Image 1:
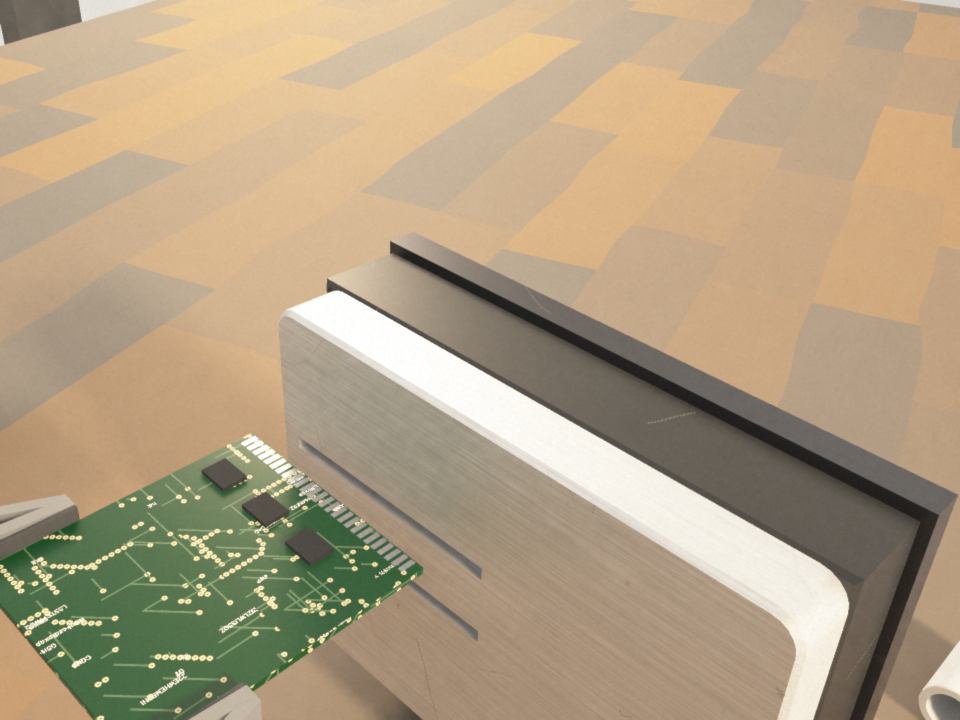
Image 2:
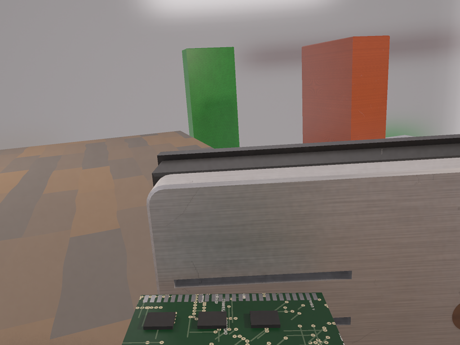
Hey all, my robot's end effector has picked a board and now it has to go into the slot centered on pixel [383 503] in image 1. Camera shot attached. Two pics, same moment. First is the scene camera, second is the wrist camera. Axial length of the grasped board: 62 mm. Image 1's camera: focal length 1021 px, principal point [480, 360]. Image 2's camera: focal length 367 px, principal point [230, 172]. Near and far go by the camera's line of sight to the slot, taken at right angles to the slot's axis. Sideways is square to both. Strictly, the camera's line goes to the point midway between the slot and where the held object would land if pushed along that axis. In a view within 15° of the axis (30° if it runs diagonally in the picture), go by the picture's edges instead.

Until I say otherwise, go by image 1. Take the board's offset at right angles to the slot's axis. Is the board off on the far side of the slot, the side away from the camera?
Yes
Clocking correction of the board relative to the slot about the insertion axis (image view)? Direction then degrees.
CCW 3 deg
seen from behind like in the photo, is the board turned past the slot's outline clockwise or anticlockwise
clockwise
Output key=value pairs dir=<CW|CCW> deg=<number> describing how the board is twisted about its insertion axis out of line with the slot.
dir=CW deg=3
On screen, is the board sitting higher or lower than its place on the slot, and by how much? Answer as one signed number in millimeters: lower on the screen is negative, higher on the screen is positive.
+6 mm
